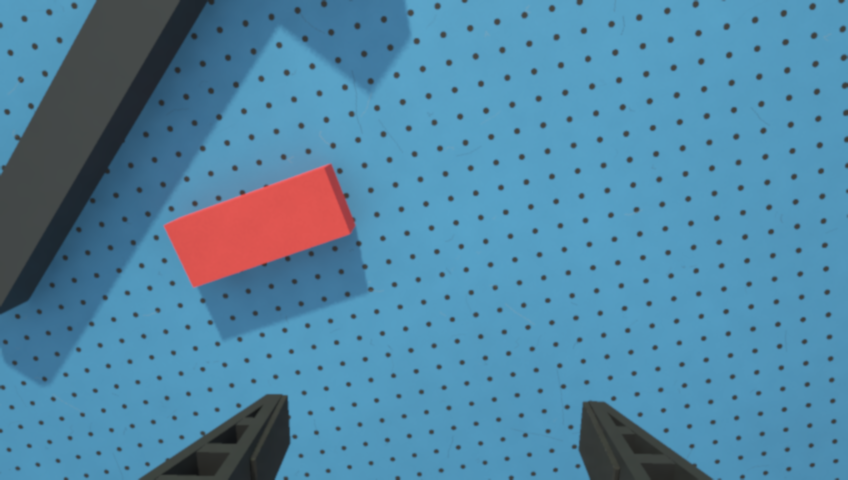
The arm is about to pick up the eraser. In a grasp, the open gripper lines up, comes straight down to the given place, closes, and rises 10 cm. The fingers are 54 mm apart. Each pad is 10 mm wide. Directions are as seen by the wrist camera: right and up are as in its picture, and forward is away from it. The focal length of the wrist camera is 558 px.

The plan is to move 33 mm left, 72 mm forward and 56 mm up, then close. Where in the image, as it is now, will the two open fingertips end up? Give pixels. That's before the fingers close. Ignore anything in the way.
(239, 167) and (410, 170)

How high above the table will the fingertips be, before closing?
6 mm

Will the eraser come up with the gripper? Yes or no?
No
